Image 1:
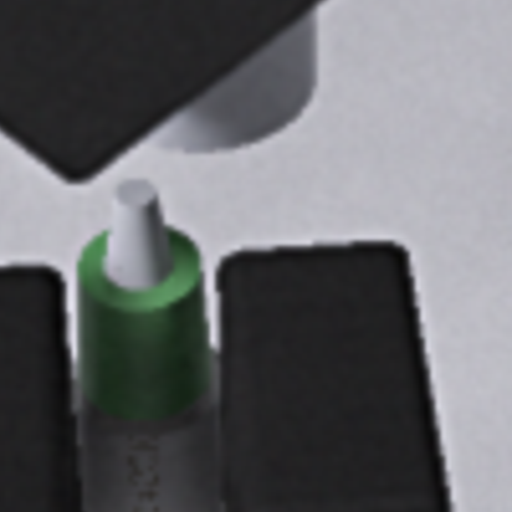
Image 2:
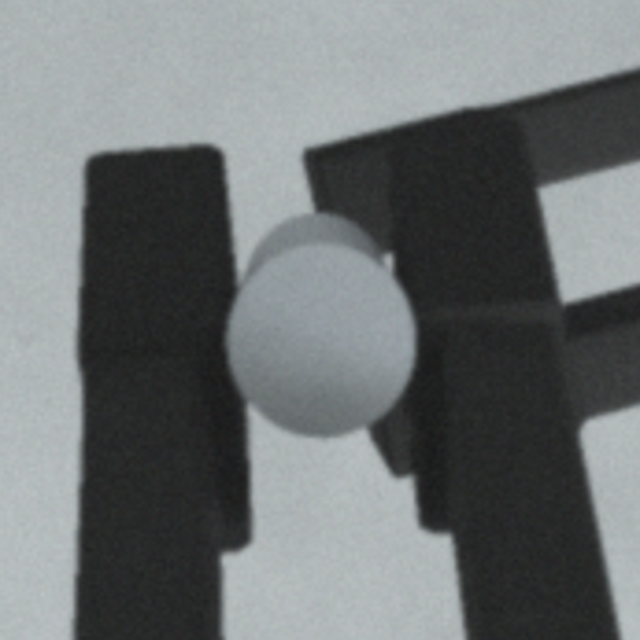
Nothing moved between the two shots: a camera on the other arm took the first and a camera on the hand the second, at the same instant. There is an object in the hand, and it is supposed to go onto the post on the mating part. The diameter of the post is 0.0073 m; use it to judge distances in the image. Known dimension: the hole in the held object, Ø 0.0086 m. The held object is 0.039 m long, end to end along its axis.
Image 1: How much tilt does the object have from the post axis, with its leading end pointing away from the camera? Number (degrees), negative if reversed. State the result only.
0

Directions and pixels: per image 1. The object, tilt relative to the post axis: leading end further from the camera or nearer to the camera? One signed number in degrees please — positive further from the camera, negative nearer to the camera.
0

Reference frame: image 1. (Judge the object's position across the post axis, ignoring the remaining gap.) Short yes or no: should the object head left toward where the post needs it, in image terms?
Yes
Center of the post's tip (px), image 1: (135, 192)
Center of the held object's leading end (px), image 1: (203, 80)
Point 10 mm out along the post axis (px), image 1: (126, 38)
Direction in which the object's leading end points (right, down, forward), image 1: [0.03, 0.87, 0.49]
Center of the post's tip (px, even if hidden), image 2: (322, 324)
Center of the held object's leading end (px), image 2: (316, 286)
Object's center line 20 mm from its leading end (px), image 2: (318, 310)
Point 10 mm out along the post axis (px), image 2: (323, 338)
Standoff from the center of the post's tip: 7.3 mm
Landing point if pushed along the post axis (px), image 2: (315, 278)
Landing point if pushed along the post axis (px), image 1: (207, 192)

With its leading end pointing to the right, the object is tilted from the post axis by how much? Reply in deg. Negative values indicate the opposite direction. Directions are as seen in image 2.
0
